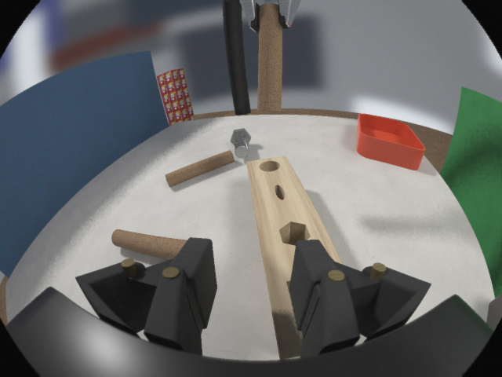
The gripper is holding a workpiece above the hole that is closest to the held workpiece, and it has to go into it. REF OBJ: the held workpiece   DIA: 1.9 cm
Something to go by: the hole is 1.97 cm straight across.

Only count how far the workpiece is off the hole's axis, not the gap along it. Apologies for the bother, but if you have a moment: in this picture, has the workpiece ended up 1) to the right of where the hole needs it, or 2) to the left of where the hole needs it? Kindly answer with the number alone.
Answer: 1

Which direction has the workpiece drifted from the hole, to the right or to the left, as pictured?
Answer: It has drifted to the right.

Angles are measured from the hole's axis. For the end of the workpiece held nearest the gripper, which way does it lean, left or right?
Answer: right

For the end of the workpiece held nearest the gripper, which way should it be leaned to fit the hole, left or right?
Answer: left

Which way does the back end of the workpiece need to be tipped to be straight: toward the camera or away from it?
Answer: The back end needs to be tipped toward the camera.

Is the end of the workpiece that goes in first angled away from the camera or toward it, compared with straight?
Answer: toward

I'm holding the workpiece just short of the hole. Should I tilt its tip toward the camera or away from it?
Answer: Away from the camera.
